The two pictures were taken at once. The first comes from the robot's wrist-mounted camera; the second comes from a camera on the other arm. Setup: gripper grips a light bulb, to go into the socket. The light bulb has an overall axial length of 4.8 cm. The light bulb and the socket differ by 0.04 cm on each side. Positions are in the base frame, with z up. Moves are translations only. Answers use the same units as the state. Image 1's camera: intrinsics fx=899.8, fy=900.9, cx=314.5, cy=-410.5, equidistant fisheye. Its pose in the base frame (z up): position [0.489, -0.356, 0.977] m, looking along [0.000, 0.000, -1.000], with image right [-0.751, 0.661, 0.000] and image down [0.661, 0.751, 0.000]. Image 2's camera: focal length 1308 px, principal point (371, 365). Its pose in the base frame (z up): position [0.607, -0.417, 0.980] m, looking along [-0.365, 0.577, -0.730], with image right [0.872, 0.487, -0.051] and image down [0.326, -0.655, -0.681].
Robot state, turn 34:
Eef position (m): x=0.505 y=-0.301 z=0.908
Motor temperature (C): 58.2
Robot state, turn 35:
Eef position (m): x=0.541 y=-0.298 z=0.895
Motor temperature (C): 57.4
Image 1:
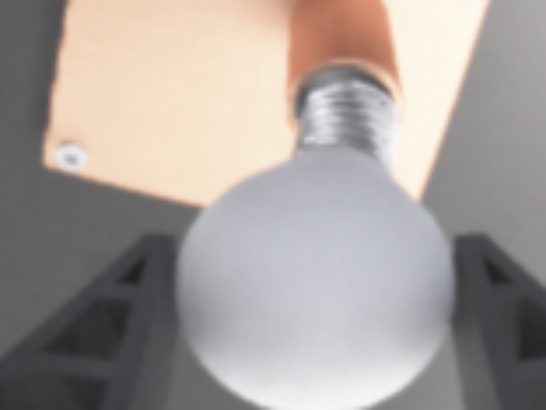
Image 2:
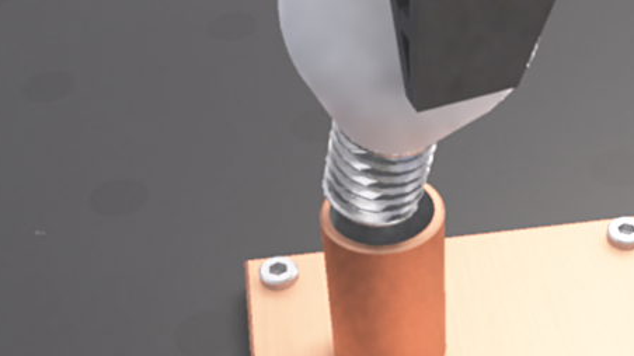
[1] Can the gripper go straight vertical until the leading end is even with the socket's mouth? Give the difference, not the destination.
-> x=0.000 y=0.000 z=-0.003

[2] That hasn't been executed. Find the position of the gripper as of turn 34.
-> x=0.505 y=-0.301 z=0.908

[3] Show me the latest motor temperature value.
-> 57.4 C
